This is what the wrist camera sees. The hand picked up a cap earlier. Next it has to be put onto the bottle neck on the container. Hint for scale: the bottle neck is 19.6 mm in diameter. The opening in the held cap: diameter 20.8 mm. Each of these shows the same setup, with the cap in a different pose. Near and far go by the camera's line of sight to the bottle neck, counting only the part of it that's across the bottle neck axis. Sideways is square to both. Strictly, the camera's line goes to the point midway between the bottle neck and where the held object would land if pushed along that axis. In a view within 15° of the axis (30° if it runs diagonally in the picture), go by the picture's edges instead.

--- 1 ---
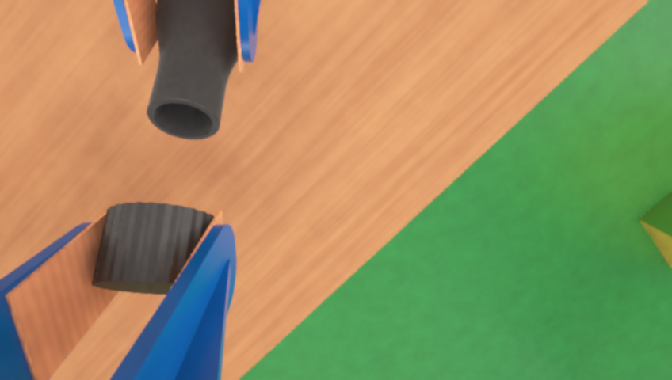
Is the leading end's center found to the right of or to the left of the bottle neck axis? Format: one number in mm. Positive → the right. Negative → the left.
+1
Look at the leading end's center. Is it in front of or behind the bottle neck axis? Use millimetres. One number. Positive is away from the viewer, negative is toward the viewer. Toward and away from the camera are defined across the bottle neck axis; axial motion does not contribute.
-3
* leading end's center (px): [166, 218]
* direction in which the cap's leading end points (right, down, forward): [0.02, -0.94, 0.34]

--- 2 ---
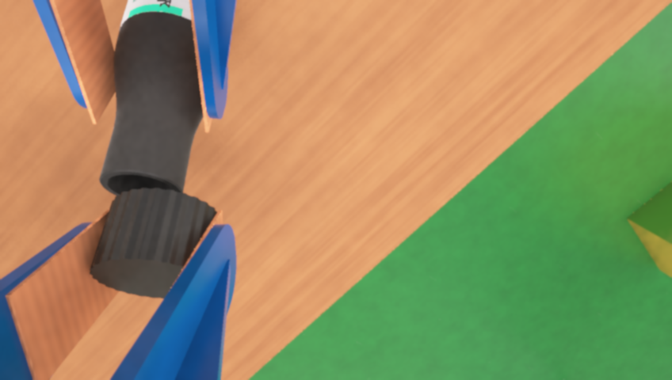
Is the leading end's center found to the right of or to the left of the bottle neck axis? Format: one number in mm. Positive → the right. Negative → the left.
+7
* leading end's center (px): [168, 215]
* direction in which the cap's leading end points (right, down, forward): [0.01, -0.85, 0.53]

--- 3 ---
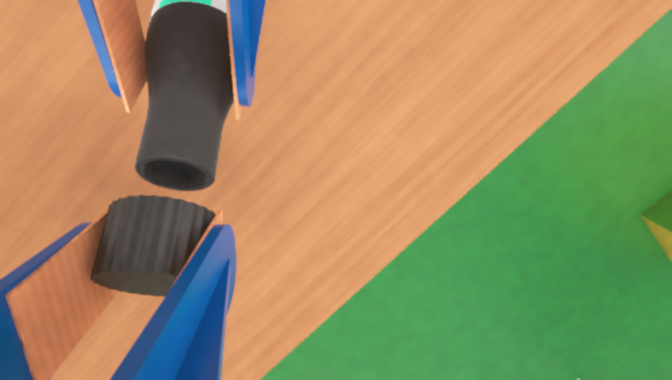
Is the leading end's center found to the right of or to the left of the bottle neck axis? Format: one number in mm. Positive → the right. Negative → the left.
0
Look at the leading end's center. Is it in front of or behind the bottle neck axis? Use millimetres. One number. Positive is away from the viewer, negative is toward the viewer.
0
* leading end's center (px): [167, 217]
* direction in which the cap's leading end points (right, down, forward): [0.01, -0.90, 0.43]

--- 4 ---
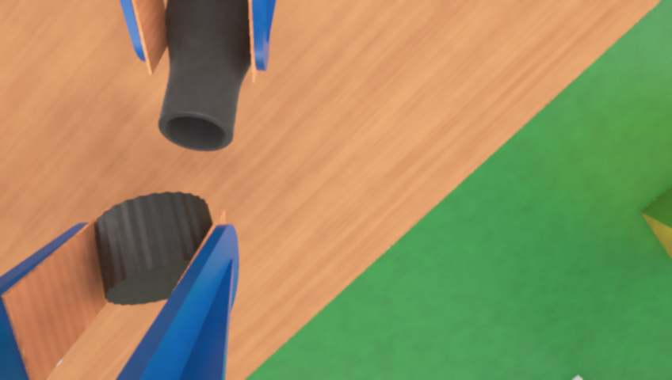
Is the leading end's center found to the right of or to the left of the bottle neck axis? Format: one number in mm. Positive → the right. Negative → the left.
-6
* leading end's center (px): [154, 218]
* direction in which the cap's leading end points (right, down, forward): [-0.35, -0.86, 0.38]

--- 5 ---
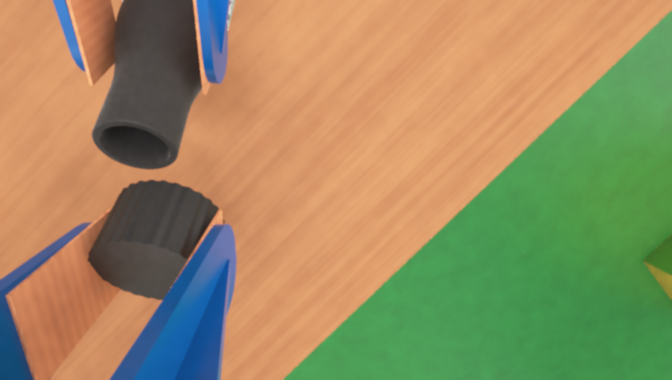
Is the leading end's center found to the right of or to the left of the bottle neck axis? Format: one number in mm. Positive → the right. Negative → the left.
+12
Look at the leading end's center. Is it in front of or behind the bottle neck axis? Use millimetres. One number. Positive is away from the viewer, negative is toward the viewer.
+6
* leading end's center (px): [172, 214]
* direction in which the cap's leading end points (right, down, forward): [0.06, -0.75, 0.66]

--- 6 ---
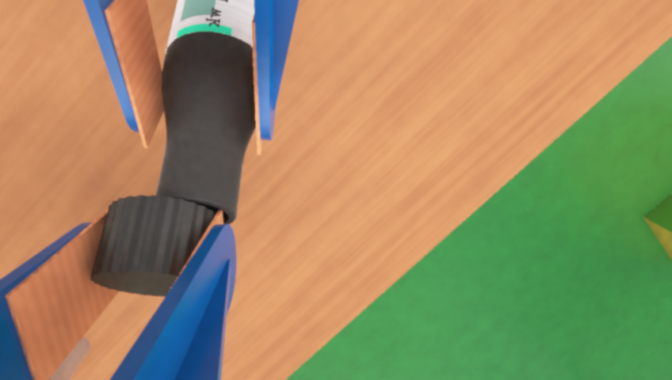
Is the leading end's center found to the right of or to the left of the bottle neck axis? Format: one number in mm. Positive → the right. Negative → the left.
-6
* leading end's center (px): [167, 217]
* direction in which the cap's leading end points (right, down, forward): [0.01, -0.90, 0.43]

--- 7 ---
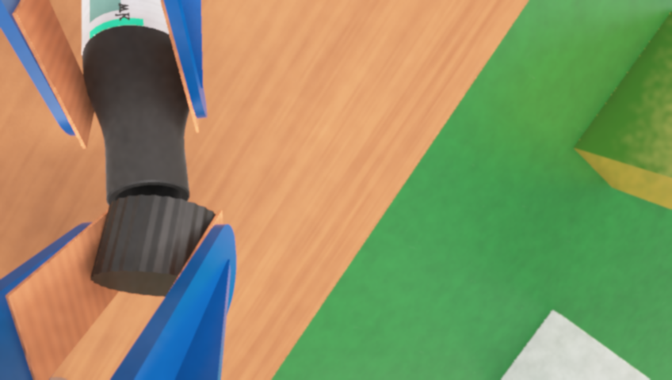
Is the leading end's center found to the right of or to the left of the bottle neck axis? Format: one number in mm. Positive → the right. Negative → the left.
+4
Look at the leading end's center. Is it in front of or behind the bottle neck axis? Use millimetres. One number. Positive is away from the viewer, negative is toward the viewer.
-4
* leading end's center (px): [167, 217]
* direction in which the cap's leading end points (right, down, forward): [0.01, -0.90, 0.43]

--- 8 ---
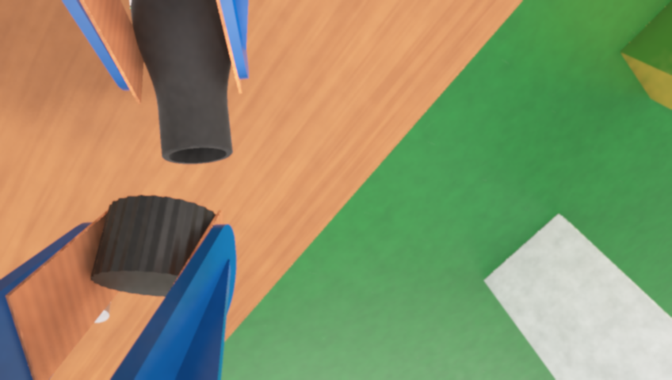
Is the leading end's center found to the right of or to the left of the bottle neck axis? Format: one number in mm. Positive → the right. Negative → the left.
-9
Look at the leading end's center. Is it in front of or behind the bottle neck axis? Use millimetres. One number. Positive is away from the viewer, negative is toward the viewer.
-13
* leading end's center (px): [167, 217]
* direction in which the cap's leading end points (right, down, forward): [0.01, -0.90, 0.43]
